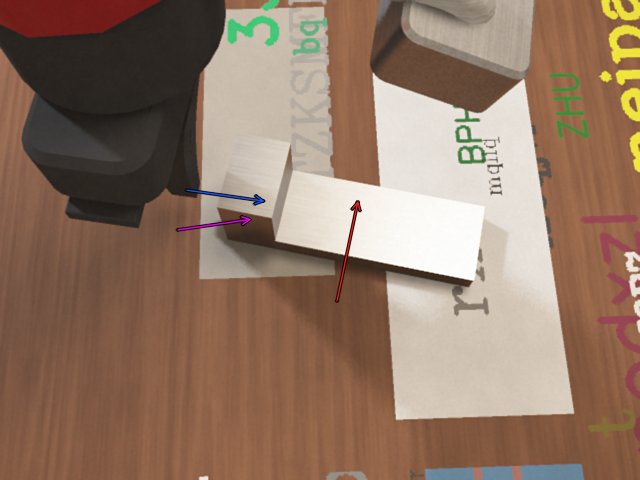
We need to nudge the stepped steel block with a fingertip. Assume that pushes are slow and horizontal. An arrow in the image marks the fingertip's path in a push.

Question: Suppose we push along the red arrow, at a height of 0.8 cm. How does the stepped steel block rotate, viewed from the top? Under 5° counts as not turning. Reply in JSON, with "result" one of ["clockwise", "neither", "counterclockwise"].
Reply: {"result": "counterclockwise"}
